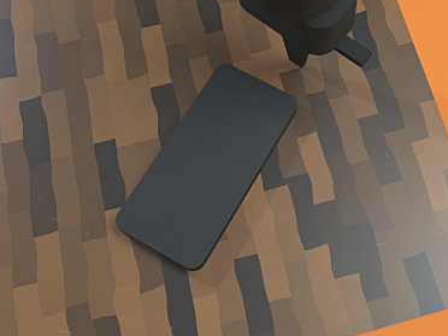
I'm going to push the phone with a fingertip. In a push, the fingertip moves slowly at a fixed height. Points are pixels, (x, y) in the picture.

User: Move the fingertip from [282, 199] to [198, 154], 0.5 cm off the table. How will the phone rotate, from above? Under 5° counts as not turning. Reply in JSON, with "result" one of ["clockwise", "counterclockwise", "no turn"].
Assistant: {"result": "no turn"}
